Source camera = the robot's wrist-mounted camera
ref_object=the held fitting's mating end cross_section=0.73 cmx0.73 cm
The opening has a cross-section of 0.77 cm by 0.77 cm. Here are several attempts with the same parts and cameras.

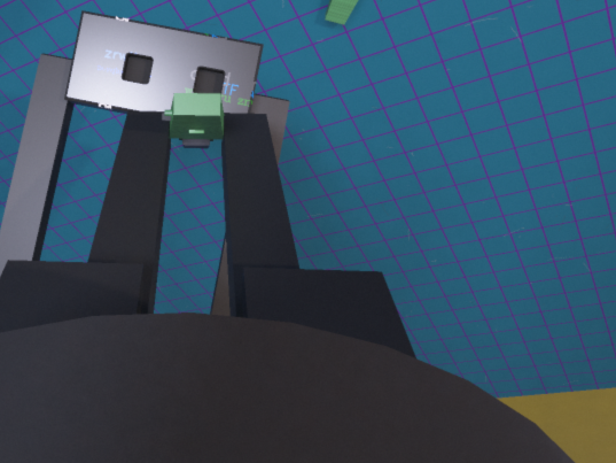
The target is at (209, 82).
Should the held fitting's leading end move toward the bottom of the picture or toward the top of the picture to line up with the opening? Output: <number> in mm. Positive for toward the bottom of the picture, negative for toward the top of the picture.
-16.0
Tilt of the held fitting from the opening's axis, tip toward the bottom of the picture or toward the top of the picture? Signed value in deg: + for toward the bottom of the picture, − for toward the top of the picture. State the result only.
5
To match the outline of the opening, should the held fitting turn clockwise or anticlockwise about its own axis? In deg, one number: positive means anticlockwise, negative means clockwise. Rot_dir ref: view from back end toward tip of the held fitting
-10

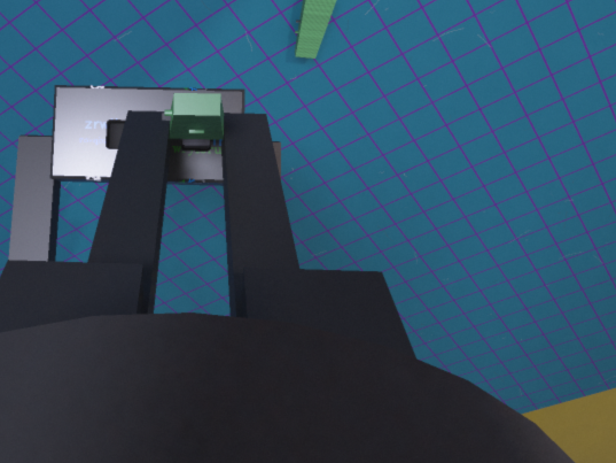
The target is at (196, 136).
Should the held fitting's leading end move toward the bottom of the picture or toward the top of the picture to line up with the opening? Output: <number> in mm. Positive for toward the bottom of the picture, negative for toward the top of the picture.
0.0
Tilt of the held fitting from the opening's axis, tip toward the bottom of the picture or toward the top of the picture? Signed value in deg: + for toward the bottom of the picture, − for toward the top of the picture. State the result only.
0
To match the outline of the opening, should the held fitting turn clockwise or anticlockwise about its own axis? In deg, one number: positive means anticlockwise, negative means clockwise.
0

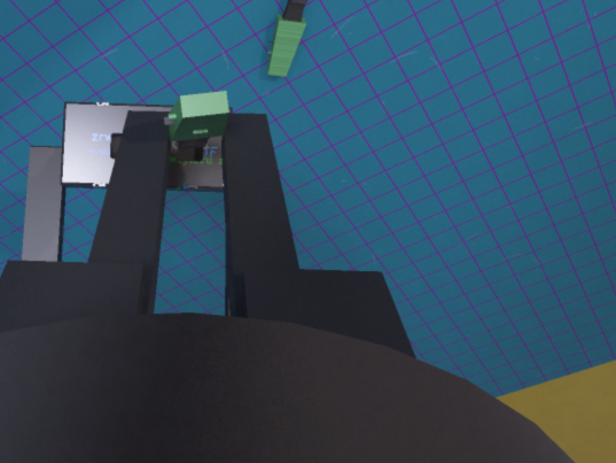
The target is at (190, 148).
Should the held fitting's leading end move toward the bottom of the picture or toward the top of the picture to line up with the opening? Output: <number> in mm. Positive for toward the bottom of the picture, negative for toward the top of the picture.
0.3
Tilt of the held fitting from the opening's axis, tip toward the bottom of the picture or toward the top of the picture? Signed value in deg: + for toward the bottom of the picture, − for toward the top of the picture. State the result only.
-1
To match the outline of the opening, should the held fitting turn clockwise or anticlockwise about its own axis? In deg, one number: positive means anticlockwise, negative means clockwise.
-8

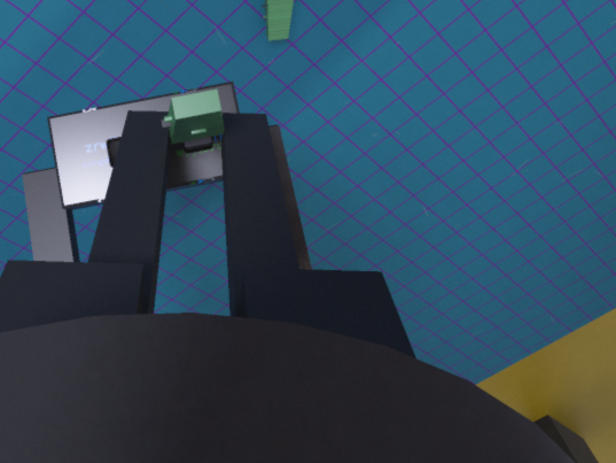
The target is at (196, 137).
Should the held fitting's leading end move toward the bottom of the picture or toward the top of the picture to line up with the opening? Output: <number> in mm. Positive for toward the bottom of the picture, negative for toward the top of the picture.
0.0
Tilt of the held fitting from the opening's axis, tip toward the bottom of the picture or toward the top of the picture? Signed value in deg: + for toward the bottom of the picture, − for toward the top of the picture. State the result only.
0
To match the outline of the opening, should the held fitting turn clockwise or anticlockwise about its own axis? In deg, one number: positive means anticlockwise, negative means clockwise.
0

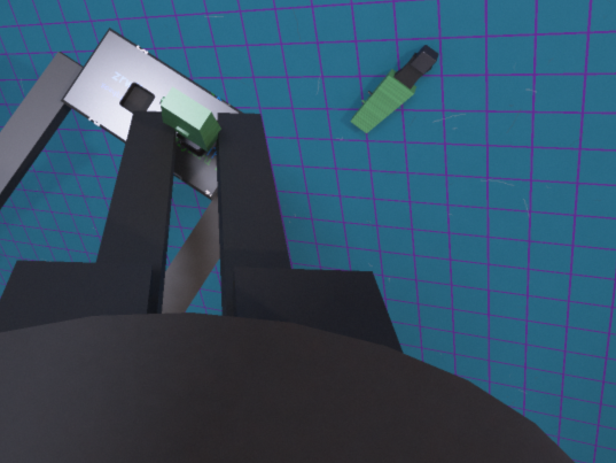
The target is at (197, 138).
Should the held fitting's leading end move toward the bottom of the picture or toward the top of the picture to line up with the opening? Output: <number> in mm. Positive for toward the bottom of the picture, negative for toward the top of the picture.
0.0
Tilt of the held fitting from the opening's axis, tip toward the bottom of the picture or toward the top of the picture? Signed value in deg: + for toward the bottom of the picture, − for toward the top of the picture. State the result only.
0
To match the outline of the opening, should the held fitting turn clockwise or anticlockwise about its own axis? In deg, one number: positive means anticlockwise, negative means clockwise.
0

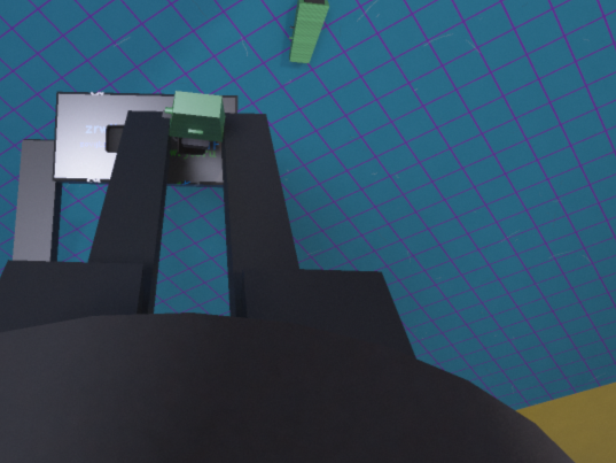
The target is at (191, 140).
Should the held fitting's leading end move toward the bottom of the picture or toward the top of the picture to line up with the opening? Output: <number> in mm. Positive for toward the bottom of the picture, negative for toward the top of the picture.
0.1
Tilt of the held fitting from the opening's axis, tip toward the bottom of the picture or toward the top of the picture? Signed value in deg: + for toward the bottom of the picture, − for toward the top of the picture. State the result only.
0
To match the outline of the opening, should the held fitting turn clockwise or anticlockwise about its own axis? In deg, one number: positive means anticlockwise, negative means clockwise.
5

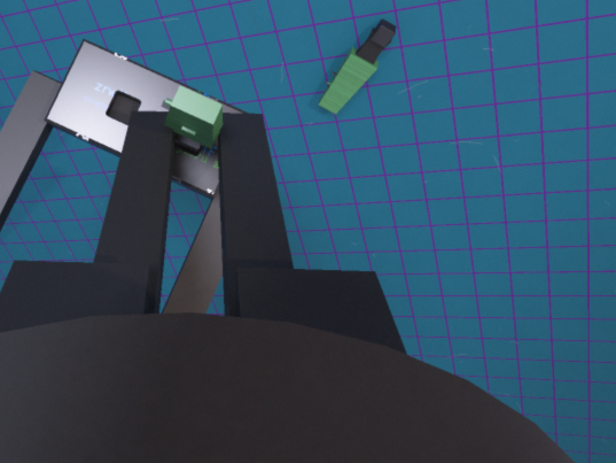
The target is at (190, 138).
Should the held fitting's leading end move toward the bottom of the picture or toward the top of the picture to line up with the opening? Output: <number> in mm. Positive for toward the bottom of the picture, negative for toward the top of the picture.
0.0
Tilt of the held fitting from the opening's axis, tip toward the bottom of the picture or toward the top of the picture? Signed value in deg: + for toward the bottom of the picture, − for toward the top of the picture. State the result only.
0
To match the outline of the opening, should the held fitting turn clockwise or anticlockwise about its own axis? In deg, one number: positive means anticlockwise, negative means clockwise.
0

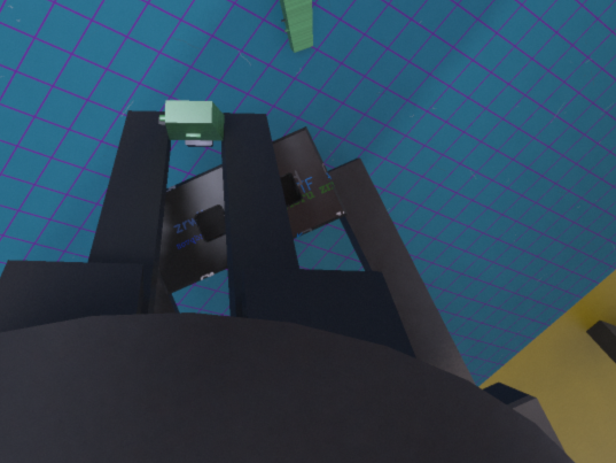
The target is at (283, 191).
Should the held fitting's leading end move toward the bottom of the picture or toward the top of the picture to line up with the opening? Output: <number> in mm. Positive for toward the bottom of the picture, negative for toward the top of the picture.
16.1
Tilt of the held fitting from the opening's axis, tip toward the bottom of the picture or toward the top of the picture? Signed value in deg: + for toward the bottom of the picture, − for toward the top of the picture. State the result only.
-1
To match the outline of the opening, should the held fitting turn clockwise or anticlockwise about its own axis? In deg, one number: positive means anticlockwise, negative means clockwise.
26
